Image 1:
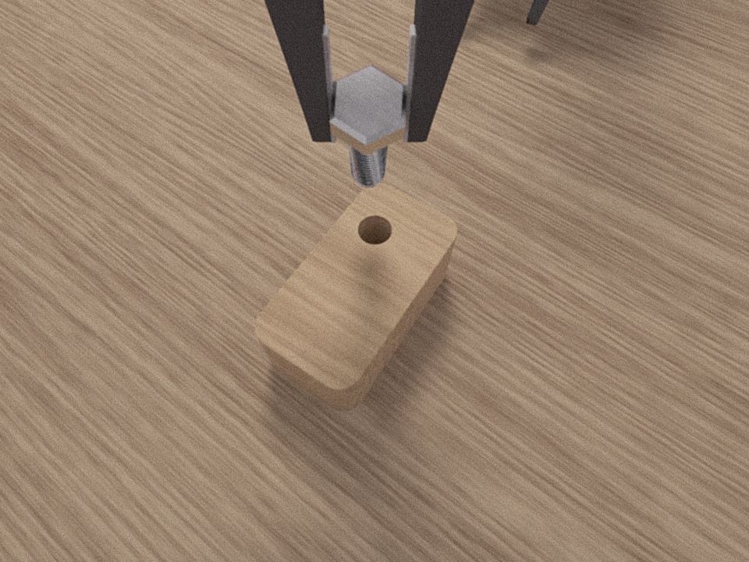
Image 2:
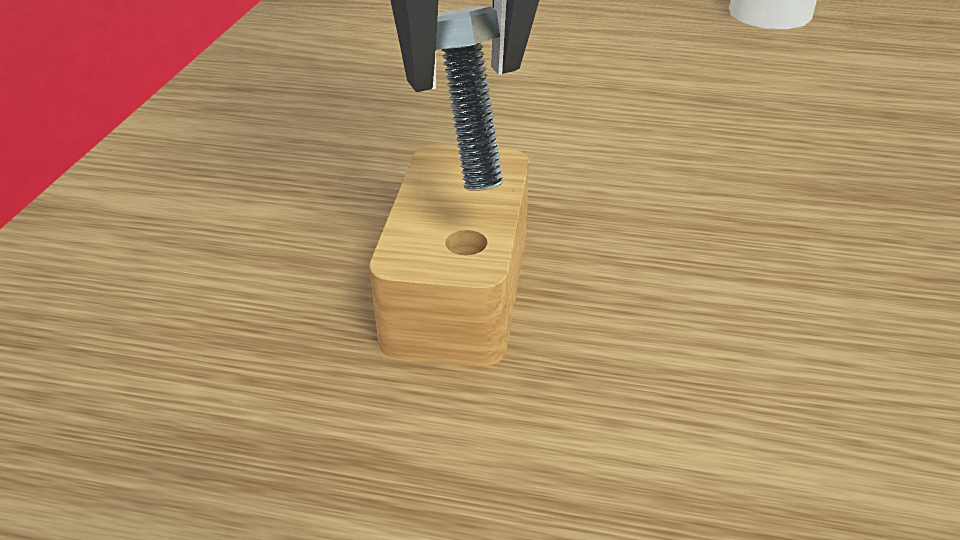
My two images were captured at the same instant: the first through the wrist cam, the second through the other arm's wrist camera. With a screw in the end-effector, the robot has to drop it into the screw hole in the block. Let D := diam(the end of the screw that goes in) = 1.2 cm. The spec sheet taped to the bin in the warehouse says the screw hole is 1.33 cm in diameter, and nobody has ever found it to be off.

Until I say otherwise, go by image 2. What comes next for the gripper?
Tilt the screw's top 8 degrees to the right and 17 degrees nearer to the camera, pivoting on its tip. Shift the screw 5.5 mm to the left and 5.9 mm further from the camera. Then slide it straight in.
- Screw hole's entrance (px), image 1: (374, 229)
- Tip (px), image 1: (368, 171)
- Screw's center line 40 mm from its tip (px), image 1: (368, 117)
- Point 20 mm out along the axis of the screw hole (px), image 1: (375, 198)
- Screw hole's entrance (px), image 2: (466, 242)
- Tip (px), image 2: (483, 185)
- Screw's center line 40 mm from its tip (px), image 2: (461, 44)
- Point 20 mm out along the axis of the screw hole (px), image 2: (465, 188)
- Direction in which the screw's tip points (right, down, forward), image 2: [0.15, 0.92, 0.36]
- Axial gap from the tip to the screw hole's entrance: 24.9 mm
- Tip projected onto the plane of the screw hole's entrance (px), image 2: (484, 253)
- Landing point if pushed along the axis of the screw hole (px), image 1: (368, 213)
